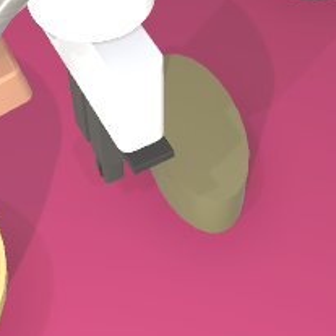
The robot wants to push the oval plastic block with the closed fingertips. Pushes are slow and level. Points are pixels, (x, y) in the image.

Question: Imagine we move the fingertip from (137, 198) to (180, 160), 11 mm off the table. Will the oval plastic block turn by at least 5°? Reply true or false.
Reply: false
